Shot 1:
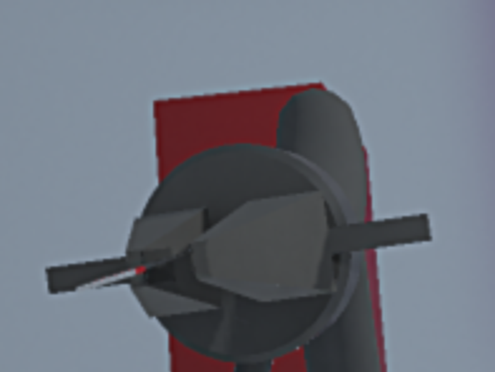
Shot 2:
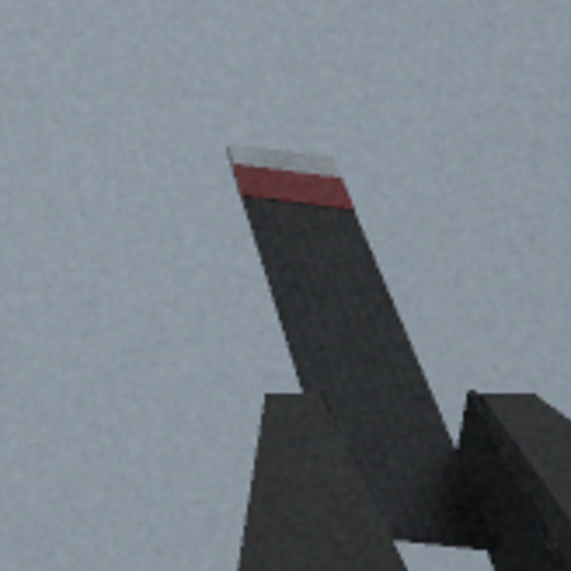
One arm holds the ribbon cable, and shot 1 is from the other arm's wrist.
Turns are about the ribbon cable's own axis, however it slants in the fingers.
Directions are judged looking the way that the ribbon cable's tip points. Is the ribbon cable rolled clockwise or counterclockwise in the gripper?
clockwise

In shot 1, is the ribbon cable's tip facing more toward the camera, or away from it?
toward

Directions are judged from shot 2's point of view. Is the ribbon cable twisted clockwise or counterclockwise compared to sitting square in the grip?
clockwise

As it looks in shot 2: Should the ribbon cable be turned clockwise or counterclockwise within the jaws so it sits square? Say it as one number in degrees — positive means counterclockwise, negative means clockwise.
9
